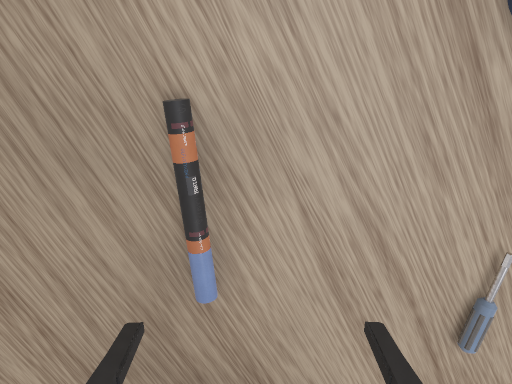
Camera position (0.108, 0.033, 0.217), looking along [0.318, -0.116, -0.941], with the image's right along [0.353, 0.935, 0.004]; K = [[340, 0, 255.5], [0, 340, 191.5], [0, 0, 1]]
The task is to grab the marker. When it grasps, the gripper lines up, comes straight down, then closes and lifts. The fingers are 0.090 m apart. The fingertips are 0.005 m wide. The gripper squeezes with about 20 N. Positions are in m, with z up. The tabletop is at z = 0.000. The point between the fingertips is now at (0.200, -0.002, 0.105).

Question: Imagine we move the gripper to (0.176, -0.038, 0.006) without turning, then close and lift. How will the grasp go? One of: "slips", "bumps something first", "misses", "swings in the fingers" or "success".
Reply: success
